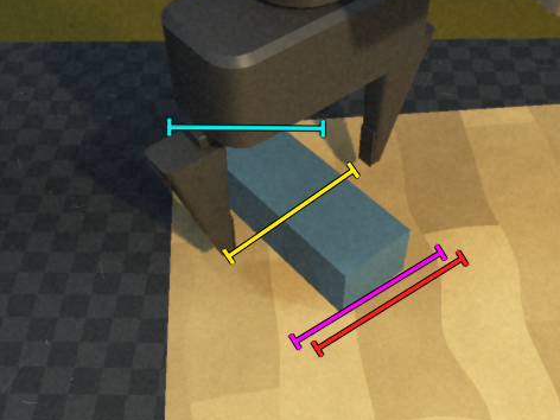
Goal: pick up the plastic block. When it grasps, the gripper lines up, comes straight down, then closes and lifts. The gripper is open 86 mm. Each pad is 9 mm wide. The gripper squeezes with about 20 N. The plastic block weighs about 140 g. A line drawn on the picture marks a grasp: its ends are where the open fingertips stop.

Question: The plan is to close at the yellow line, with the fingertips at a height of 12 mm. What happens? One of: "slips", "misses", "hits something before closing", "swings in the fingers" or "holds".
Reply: holds
